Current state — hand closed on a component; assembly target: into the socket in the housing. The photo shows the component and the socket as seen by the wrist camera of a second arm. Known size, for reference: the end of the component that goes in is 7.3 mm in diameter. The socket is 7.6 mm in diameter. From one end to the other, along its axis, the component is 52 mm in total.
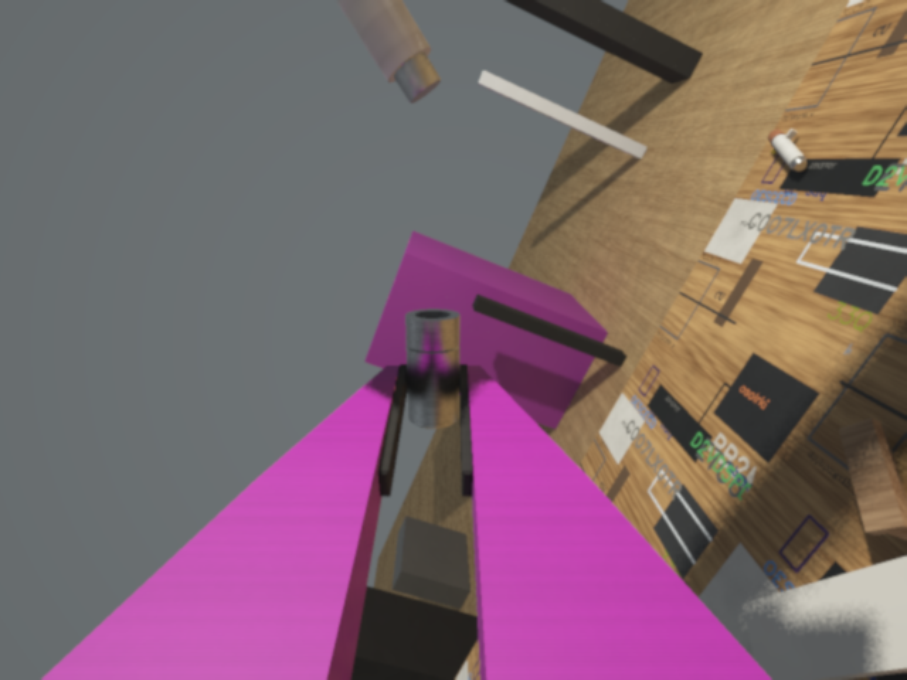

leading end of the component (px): [425, 91]
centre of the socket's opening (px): [432, 314]
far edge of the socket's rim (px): [432, 310]
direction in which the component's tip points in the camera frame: [0.56, 0.79, 0.26]
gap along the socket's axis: 43 mm
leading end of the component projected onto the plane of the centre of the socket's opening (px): [429, 313]
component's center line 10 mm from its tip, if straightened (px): [425, 32]

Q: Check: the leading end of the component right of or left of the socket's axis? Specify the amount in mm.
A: 1 mm left

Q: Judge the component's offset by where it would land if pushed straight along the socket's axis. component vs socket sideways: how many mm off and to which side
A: 1 mm, left

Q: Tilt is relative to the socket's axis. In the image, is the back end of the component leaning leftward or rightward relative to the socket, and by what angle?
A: Leftward, 34°
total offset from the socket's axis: 1 mm
